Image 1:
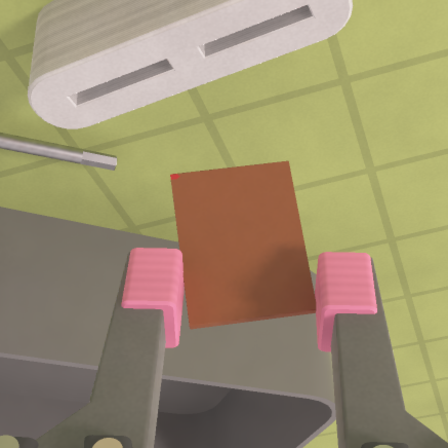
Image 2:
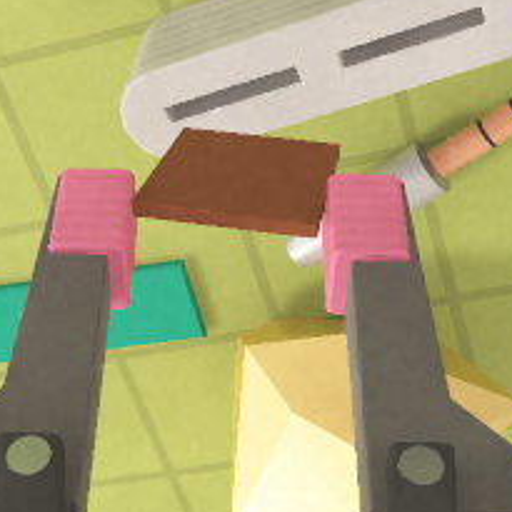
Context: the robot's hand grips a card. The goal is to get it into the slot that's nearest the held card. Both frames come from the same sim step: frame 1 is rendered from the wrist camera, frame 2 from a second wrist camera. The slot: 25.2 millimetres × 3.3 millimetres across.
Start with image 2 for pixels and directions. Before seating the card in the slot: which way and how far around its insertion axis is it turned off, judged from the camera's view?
clockwise 24.0°
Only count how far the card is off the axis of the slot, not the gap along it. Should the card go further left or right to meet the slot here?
left
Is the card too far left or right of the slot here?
right
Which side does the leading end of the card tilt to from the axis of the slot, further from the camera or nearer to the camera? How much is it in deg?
further, 11.4°
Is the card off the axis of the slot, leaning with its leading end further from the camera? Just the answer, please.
yes
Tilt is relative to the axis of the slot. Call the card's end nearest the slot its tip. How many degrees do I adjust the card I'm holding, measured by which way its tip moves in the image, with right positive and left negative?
-6.5°
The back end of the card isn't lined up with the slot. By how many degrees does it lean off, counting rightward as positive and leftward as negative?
-6.5°
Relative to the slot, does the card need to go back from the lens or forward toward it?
Back from the lens, 9.8 mm.
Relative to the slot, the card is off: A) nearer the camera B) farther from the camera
A
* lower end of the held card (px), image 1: [229, 169]
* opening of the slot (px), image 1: [255, 32]
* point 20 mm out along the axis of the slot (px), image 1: [261, 98]
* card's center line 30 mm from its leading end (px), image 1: [252, 309]
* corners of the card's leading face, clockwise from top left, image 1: [170, 173], [288, 160], [287, 165], [170, 178]
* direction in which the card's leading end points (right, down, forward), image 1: [-0.14, -0.91, 0.39]
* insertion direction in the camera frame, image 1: [-0.06, -0.81, 0.58]
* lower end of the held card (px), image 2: [261, 141]
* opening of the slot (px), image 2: [232, 95]
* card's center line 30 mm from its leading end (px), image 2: [225, 214]
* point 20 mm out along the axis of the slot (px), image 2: [220, 153]
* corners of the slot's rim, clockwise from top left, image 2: [164, 108], [295, 66], [301, 82], [172, 123]
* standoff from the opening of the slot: 30.4 mm
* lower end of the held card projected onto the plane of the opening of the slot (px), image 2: [274, 52]
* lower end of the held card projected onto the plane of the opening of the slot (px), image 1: [222, 65]
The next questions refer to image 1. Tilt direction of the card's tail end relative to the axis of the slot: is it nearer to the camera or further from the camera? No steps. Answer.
further
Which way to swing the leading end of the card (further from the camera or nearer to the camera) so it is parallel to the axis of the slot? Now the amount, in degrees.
further, 12.4°
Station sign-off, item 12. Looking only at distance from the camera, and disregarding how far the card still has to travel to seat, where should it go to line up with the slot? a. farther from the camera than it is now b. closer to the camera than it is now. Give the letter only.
b
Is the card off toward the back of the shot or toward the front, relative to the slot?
Toward the back
